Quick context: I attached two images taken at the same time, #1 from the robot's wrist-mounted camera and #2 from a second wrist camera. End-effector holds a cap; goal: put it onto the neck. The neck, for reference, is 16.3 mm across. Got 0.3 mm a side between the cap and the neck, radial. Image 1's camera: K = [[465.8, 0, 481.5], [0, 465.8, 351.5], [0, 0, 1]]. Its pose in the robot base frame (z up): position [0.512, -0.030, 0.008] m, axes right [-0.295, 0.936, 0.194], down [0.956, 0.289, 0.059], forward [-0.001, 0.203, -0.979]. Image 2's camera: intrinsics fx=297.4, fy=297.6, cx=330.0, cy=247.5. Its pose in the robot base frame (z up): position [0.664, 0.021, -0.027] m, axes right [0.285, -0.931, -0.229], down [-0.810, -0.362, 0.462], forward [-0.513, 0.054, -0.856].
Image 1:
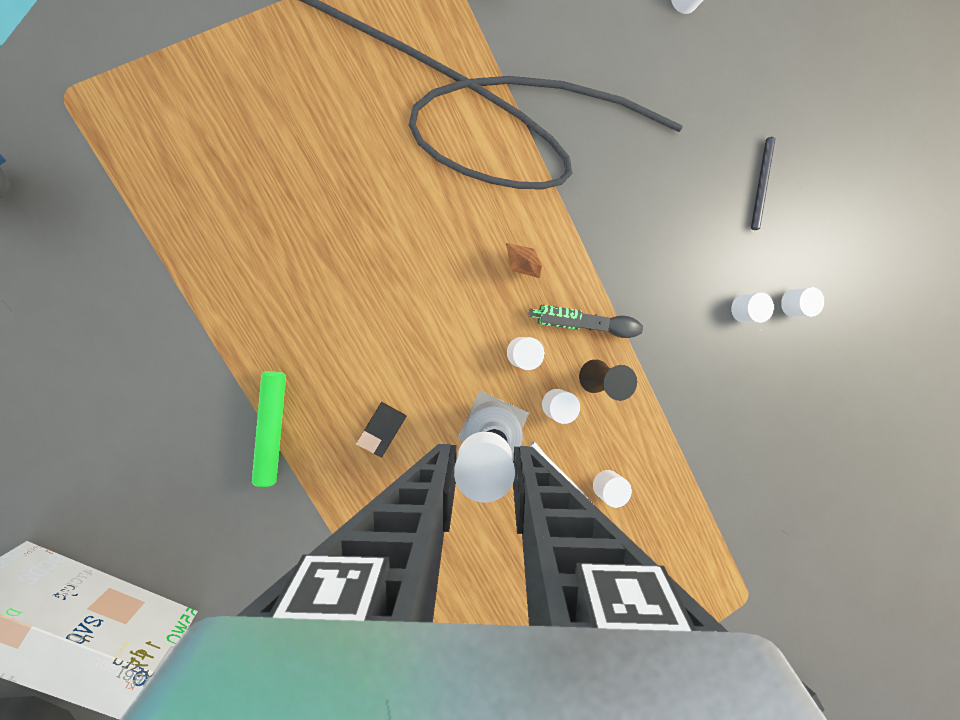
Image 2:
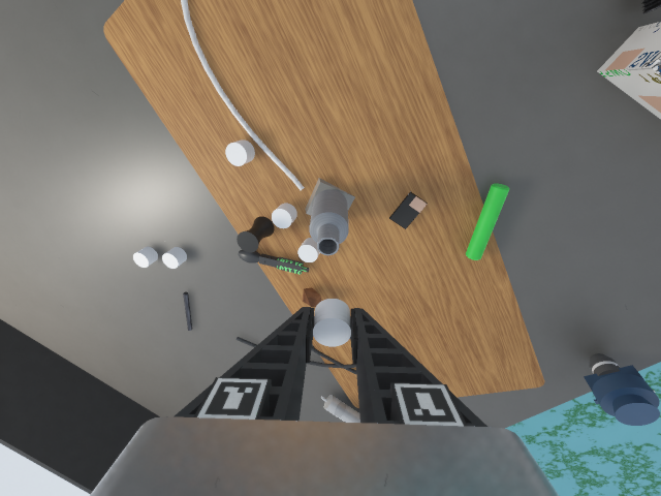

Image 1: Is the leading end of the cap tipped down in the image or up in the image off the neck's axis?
up
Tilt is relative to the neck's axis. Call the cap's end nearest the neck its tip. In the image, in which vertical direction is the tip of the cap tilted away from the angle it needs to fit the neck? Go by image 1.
Up
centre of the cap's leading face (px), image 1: x=485, y=458
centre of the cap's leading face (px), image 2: x=332, y=312
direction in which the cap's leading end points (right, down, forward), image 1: [0.02, -0.06, 1.00]
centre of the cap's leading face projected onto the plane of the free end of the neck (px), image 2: x=333, y=251
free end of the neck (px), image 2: x=328, y=246
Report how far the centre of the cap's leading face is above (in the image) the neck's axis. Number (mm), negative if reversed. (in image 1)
4
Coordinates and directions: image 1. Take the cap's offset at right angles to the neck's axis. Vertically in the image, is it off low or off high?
High
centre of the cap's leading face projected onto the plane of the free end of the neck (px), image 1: x=485, y=434
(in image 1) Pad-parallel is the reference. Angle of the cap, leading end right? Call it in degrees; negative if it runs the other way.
0
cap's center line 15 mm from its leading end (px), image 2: x=332, y=331
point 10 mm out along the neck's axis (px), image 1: x=494, y=446
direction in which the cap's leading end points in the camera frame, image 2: [0.02, -0.48, 0.88]
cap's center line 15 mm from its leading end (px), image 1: x=484, y=471
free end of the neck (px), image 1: x=494, y=442
